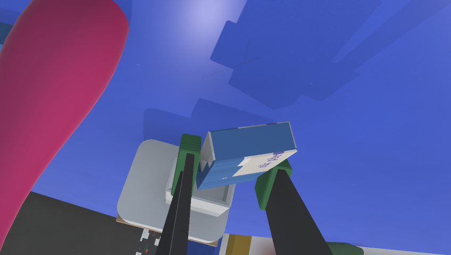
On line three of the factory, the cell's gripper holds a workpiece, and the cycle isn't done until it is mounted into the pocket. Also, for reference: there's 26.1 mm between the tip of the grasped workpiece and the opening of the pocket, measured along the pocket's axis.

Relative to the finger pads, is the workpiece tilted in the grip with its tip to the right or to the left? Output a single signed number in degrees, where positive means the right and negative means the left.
0
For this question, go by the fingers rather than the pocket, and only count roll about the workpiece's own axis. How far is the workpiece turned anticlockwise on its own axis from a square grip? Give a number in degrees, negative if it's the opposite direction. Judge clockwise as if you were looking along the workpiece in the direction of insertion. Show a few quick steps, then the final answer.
Across its tip, its midline runs from [221, 165] to [225, 184]
Square in the fingers, that would run from [224, 165] to [222, 184]
So it's rolled about 18° anticlockwise
So: 18
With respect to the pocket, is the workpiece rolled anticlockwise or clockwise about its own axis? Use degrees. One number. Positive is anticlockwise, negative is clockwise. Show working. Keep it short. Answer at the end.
Across its tip, its midline runs from [221, 165] to [225, 184]
Matched to the pocket, that would run from [225, 165] to [221, 184]
So it's rolled about 24° anticlockwise
So: 24
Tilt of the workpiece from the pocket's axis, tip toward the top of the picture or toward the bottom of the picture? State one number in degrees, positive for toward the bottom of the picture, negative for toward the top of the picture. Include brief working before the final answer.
Tip at [223, 174]
50 mm back along its center line: [248, 146]
If it were straight, that would be at [250, 138]
The difference has a component of 8.5 px toward the bottom of the picture
At about 2.75 px/mm, that's 8.5 / 2.75 = 3.1 mm
Its tail end leans asin(3.1 / 50) = 4° that way, so its tip points toward the top of the picture
So: -4
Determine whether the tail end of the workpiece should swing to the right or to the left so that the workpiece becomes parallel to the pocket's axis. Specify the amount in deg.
right, 1°
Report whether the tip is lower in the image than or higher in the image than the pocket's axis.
lower
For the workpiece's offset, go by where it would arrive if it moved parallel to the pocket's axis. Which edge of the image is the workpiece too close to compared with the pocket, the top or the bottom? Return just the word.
bottom
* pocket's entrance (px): [202, 182]
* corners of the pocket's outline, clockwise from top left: [179, 163], [231, 177], [226, 201], [172, 186]
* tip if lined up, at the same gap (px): [209, 169]
